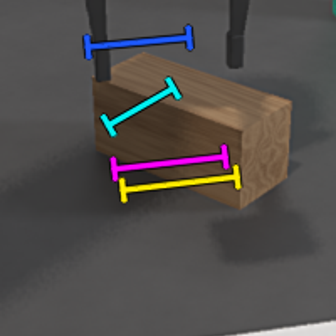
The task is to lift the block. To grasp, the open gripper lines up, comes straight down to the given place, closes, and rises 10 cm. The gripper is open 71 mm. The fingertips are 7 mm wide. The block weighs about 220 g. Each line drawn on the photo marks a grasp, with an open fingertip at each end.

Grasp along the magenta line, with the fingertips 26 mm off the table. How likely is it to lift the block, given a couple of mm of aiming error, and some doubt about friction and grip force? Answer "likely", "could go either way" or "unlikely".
unlikely
